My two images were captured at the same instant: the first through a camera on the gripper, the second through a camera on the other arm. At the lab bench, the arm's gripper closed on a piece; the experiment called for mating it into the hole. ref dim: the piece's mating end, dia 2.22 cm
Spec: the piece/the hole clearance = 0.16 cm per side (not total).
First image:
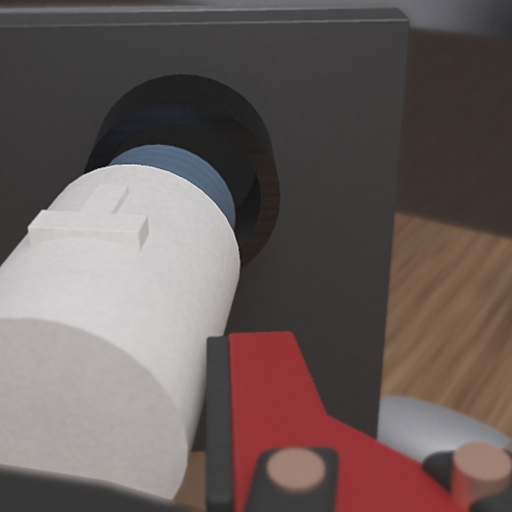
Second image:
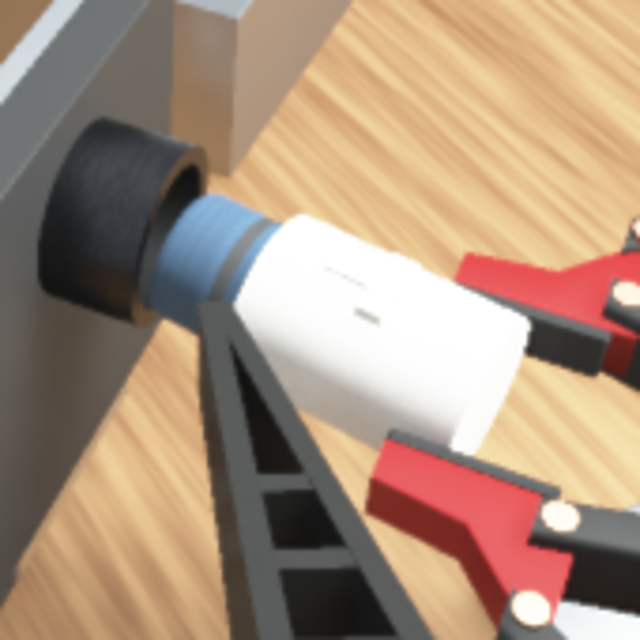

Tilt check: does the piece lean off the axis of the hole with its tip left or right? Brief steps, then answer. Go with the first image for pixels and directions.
Tip at [165, 209]
50 mm back along its center line: [58, 417]
If it were straight, that would be at [140, 414]
The difference has a component of 82.3 px left
At about 10.03 px/mm, that's 82.3 / 10.03 = 8.2 mm
Its back end leans asin(8.2 / 50) = 9° that way, so its tip points right
Answer: Right
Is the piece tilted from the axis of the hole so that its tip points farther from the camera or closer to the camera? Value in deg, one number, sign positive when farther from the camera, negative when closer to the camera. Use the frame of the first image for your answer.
-2
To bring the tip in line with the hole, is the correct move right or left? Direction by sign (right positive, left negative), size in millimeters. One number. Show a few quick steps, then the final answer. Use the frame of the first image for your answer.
Tip at [165, 209], hole at [181, 200]
Gap along the axis ≈ 3.7 mm
Pushed straight in, it lands at [166, 200]
Its miss has a component of 14.9 px left
Scale that way ≈ 6.33 px/mm
Offset = 14.9 / 6.33 = 2.4 mm
Answer: 2.4
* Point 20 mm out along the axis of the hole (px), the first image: [176, 258]
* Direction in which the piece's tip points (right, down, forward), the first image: [0.12, -0.47, 0.88]
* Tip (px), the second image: [186, 253]
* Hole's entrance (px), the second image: [171, 237]
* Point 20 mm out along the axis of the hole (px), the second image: [285, 274]
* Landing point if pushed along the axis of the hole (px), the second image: [165, 246]
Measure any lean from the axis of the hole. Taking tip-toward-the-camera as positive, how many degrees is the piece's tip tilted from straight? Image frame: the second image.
-6 degrees
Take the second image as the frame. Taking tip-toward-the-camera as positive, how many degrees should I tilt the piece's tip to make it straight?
6 degrees
